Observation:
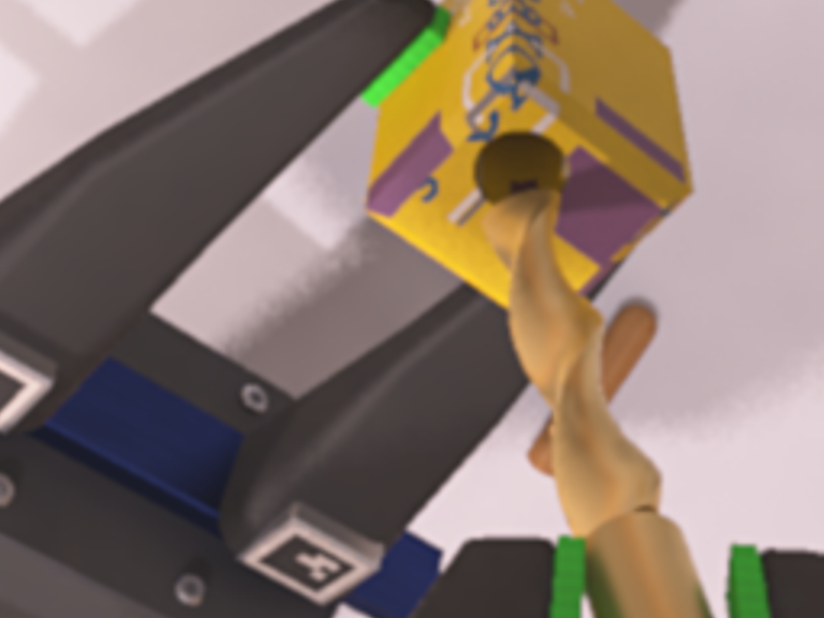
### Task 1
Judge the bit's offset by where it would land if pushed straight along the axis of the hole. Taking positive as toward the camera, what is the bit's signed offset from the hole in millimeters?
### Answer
-4 mm
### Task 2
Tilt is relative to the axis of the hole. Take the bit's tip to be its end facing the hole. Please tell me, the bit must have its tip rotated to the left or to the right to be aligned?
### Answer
To the right.
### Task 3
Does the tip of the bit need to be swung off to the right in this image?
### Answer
Yes.
